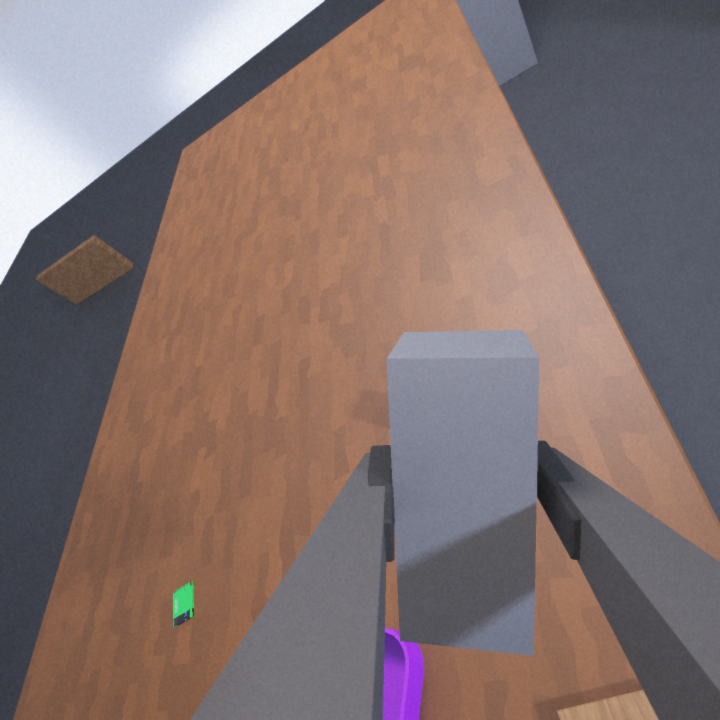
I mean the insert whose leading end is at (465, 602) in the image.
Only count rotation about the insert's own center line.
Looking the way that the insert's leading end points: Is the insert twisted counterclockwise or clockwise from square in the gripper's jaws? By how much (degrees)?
clockwise, 8°
